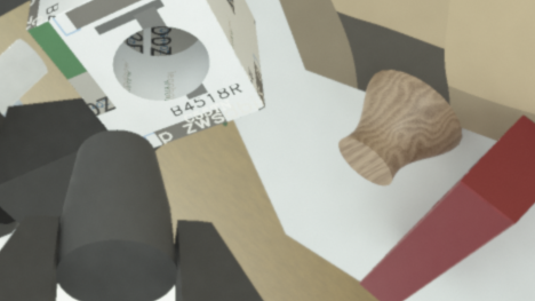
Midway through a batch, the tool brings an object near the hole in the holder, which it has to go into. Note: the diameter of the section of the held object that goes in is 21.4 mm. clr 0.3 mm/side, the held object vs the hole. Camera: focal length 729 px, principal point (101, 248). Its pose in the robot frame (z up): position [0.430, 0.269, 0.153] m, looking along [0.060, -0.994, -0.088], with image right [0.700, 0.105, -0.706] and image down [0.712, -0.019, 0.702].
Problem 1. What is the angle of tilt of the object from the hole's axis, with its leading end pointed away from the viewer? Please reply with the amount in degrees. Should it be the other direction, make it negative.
2.7
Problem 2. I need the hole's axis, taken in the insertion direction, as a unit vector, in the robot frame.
[-0.53, -0.53, -0.66]
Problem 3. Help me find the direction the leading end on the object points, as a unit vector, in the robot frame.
[-0.53, -0.58, -0.62]
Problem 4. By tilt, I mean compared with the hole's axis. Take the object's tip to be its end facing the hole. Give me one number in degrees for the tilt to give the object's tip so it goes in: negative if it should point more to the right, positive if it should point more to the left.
-1.7°
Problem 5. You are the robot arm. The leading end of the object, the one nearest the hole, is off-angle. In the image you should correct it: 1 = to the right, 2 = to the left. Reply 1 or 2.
1
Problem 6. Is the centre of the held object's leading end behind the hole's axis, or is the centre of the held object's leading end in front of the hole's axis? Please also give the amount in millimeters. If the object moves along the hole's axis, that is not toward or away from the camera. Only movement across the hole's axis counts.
2.4 mm behind
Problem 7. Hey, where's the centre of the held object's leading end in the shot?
(116, 158)
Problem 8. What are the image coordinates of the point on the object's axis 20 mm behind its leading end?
(116, 233)
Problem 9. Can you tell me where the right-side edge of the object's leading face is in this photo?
(156, 158)
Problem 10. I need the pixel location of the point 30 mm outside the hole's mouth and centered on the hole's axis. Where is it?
(161, 167)
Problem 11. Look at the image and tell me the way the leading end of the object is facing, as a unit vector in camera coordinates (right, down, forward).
[0.01, -0.80, 0.60]
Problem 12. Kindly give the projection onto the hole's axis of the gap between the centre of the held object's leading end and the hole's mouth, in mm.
25.7
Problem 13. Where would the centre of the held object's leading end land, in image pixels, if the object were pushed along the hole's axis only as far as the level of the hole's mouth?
(119, 73)
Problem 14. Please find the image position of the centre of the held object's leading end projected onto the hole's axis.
(161, 151)
